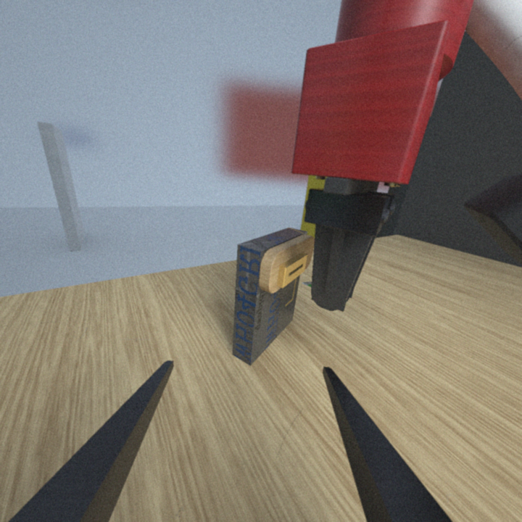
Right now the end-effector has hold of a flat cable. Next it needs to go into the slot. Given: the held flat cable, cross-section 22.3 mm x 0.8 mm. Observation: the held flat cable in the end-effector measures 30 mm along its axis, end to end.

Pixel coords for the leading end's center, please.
(306, 282)
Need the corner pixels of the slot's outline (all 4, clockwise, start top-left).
(289, 273), (303, 264), (302, 266), (288, 276)
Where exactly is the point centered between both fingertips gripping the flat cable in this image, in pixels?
(331, 298)
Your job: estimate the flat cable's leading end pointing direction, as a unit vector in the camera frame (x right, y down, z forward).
[-0.84, -0.34, 0.41]
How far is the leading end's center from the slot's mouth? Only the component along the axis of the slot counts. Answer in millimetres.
10 mm
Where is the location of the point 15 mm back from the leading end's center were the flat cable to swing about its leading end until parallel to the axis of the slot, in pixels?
(326, 289)
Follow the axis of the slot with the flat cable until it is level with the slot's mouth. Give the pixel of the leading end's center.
(292, 277)
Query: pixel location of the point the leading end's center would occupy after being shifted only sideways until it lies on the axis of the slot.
(309, 274)
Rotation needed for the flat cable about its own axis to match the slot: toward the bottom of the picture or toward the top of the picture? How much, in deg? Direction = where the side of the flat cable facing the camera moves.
down, 21°
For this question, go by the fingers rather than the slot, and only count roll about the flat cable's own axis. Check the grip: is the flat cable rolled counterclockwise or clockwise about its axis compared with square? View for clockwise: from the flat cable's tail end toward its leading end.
clockwise
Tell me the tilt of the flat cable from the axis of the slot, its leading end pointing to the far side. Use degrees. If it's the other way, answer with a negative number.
-5
